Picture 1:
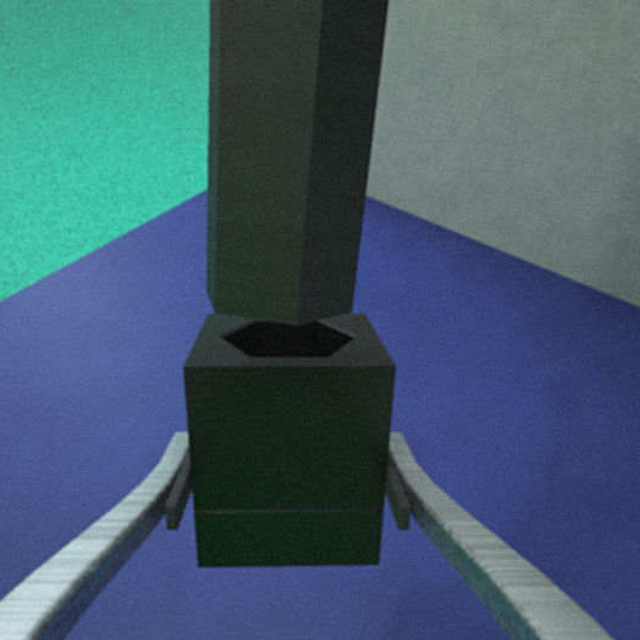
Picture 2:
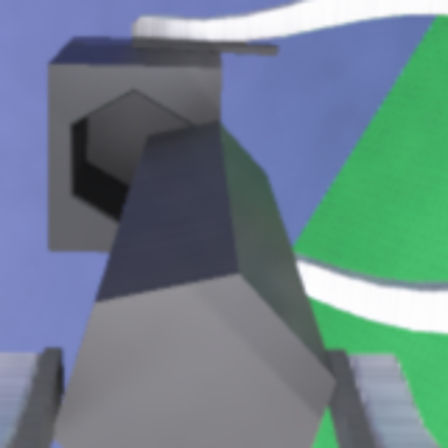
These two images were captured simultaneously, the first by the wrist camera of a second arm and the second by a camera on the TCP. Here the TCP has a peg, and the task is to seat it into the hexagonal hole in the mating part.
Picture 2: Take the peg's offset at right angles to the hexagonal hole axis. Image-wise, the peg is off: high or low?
Low

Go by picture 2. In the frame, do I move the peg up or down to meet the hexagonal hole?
up

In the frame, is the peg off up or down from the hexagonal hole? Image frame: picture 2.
down

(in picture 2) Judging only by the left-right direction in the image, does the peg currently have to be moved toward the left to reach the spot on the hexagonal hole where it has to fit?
Yes

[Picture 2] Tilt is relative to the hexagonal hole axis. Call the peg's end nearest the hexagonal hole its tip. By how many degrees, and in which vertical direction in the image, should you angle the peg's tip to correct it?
3.7° up

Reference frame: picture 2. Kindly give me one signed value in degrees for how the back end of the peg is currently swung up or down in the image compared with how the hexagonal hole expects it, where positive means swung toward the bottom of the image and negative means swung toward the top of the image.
-3.7°

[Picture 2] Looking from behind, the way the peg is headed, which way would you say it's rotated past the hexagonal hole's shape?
Clockwise.
